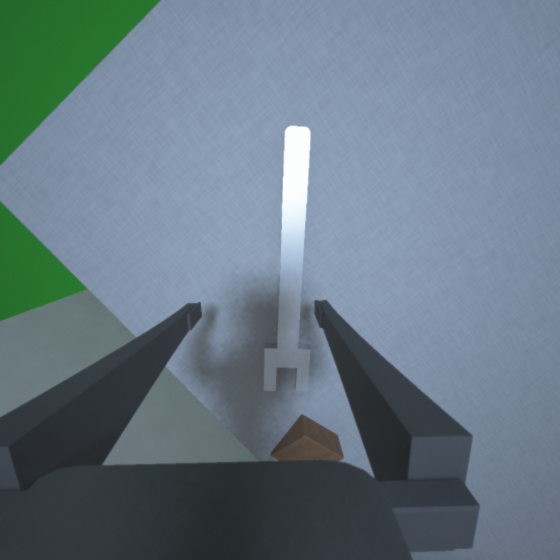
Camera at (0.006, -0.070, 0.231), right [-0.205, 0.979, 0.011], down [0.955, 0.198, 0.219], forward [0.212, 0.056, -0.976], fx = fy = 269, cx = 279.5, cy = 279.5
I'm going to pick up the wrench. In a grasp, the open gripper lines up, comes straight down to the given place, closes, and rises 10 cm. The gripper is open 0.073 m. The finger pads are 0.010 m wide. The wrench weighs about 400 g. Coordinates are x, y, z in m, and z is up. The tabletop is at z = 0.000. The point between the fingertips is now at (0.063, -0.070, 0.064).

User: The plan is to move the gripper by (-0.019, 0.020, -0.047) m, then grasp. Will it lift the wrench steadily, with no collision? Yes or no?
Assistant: No
